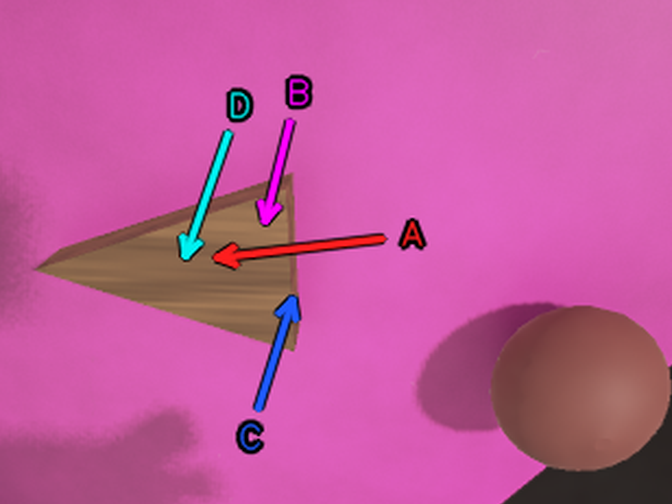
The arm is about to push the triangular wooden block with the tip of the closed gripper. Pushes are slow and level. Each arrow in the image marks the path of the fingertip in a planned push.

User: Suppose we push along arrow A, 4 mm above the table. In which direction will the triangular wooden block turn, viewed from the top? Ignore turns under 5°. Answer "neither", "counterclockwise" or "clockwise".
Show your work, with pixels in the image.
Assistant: The push goes from (382, 238) to (217, 257).
In the image, it goes mostly left.
The center of mass is at (211, 264). Projected to the push's height, it's at (214, 259).
The push's line passes through the center of mass.
Pushing left, through the center of mass, slides it with almost no turn.
Answer: neither
